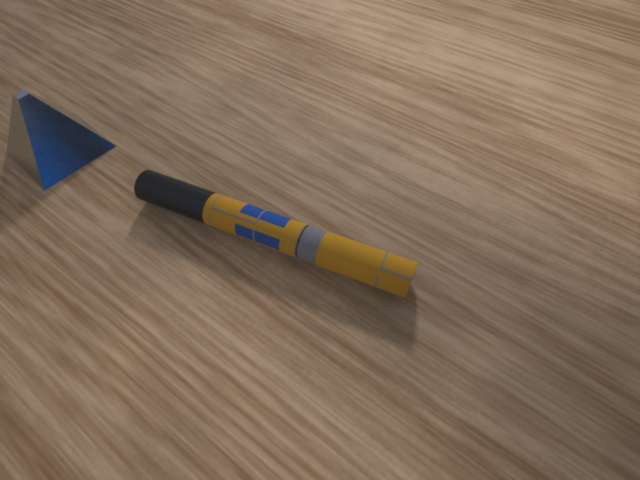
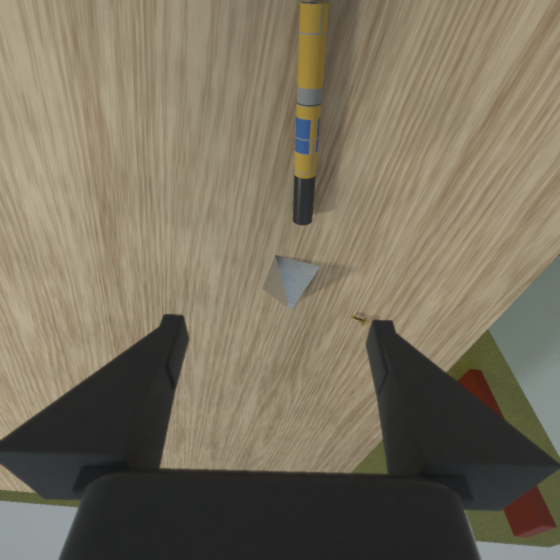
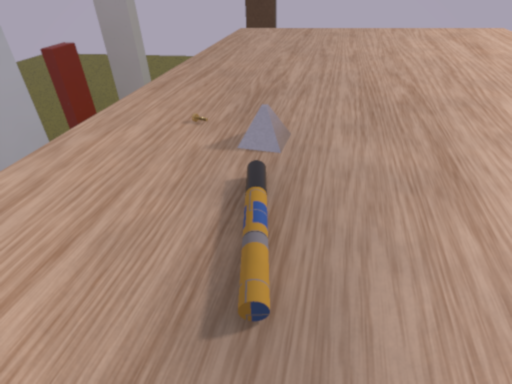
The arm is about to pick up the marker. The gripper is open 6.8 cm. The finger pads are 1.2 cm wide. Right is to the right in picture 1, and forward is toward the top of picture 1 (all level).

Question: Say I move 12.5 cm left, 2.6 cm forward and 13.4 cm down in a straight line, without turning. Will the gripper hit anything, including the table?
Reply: No.
